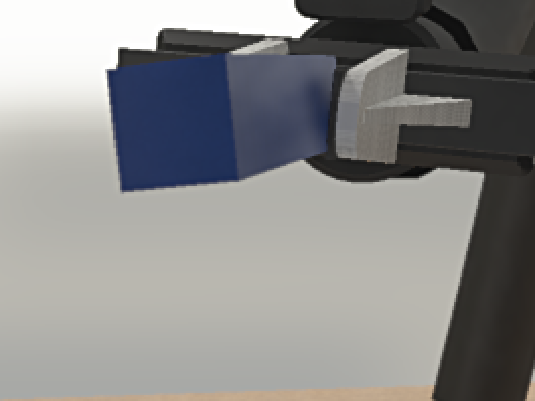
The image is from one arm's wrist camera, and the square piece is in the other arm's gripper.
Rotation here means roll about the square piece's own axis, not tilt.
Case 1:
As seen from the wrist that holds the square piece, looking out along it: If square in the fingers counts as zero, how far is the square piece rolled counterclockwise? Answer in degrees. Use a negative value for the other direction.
-12
